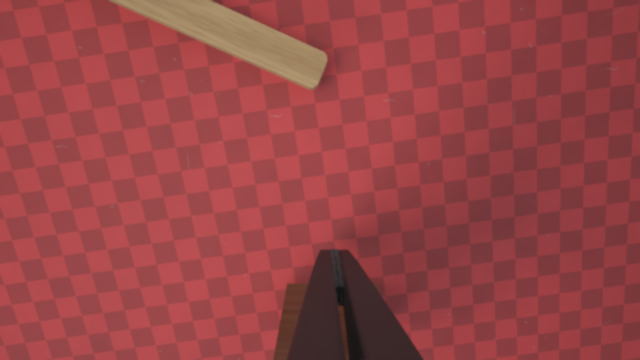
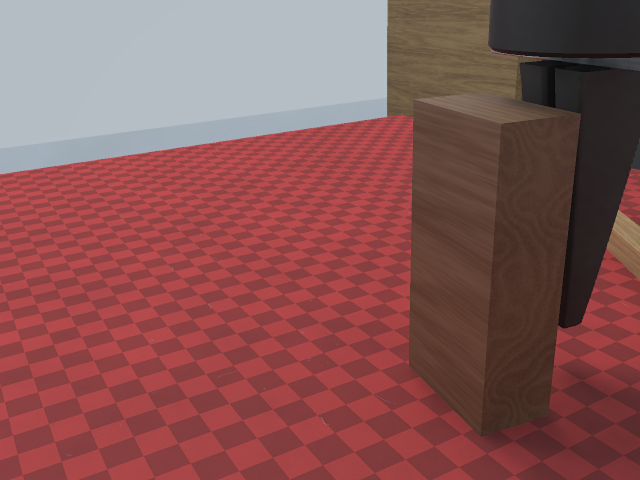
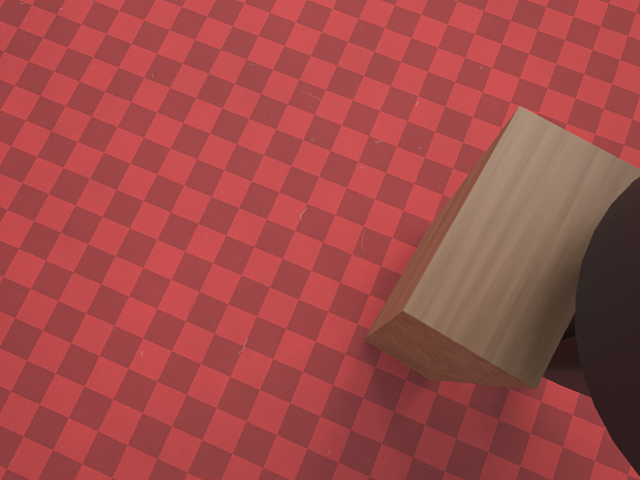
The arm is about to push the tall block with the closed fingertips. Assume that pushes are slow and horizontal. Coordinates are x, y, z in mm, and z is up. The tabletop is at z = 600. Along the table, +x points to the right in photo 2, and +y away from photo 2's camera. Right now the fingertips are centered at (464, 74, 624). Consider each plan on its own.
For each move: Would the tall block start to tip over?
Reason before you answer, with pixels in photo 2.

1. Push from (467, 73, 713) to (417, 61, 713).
Center of mass: (481, 259)
Path: (592, 126) to (473, 136)
The push is 113 mm up, and the edge of the base is 17 mm past the center of mass.
Tipping takes table friction over about 0.2, and most tables have more.
Answer: Yes.

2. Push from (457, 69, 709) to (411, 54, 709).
Center of mass: (481, 259)
Path: (568, 140) to (461, 152)
The push is 109 mm up, and the edge of the base is 17 mm past the center of mass.
Tipping takes table friction over about 0.2, and most tables have more.
Answer: Yes.
